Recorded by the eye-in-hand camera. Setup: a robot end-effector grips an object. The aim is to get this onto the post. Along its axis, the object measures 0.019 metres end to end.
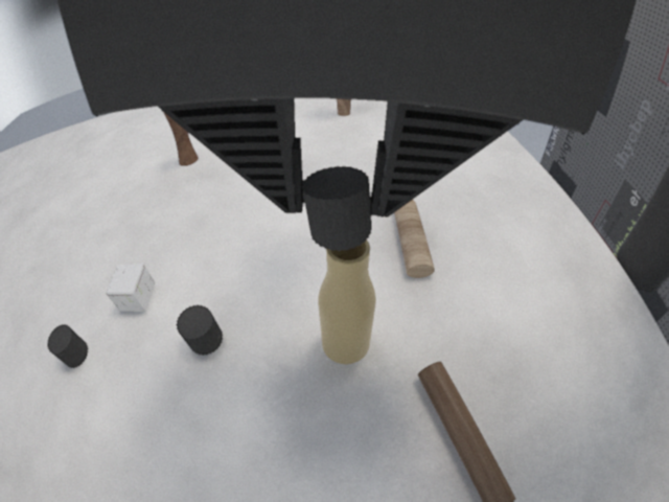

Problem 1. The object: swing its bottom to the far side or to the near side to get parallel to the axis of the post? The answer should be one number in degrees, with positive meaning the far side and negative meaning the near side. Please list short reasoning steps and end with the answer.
Bottom at (341, 230)
10 mm back along its center line: (338, 206)
If it were straight, that would be at (341, 208)
The difference has a component of 2.1 px to the far side
At about 1.97 px/mm, that's 2.1 / 1.97 = 1.1 mm
Its upper end leans asin(1.1 / 10) = 6° that way, so its bottom points to the near side
Final answer: 6
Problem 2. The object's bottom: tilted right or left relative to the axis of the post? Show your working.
Bottom at (341, 230)
10 mm back along its center line: (338, 206)
If it were straight, that would be at (341, 208)
The difference has a component of 2.9 px left
At about 3.06 px/mm, that's 2.9 / 3.06 = 0.9 mm
Its upper end leans asin(0.9 / 10) = 5° that way, so its bottom points right
Final answer: right
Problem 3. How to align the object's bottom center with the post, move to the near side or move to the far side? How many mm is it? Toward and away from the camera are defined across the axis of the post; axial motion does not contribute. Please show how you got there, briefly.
Bottom at (341, 230), post at (348, 246)
Gap along the axis ≈ 8.0 mm
Pushed straight on, it lands at (341, 246)
Its miss has a component of 0.4 px to the far side
Scale that way ≈ 2.01 px/mm
Offset = 0.4 / 2.01 = 0.2 mm
Final answer: 0.2 mm to the near side
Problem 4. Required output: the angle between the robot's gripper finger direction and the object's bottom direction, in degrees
12
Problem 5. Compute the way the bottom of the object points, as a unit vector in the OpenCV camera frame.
[0.11, 0.76, 0.65]
